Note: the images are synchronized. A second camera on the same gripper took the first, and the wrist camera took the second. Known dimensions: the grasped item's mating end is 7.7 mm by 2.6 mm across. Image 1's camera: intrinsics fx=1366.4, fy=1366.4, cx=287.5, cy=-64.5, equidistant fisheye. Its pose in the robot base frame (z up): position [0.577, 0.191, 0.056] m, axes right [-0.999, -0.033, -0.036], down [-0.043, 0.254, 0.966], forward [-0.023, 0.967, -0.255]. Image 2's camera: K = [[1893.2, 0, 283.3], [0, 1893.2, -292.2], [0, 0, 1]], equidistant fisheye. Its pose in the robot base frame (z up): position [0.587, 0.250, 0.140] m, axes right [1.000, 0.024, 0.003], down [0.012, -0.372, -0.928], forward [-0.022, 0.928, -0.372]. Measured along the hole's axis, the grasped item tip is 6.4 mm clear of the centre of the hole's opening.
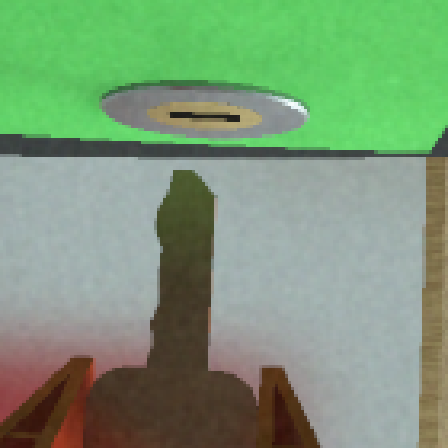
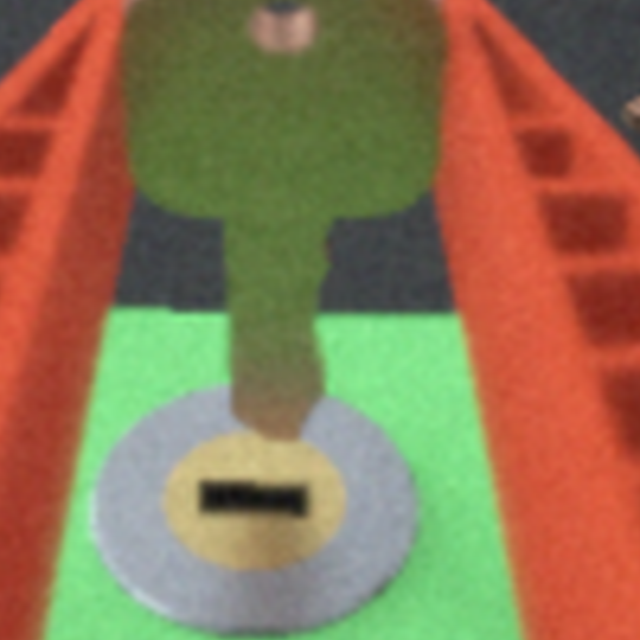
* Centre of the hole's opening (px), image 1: (204, 116)
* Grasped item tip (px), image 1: (184, 171)
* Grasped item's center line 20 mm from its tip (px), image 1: (176, 338)
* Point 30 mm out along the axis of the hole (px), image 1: (192, 369)
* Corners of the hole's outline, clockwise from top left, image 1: (168, 111), (240, 114), (240, 121), (169, 117)
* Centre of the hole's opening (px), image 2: (254, 499)
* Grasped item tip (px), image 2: (283, 428)
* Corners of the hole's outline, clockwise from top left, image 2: (199, 480), (311, 483), (310, 517), (196, 514)
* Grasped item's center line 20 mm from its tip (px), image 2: (283, 237)
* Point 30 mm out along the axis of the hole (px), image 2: (249, 217)
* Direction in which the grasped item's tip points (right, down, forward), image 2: [0.00, 0.88, 0.47]
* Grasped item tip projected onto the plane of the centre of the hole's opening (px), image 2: (283, 481)
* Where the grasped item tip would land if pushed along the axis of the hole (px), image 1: (187, 118)

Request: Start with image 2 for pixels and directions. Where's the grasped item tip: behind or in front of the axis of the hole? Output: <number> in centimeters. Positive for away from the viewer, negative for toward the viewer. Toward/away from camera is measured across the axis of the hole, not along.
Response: 0.17

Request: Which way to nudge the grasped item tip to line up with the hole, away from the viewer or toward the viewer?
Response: Toward

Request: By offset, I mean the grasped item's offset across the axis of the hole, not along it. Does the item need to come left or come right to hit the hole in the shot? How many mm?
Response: Left, 2.2 mm

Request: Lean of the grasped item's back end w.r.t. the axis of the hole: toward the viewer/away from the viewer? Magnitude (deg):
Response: 0.0 degrees
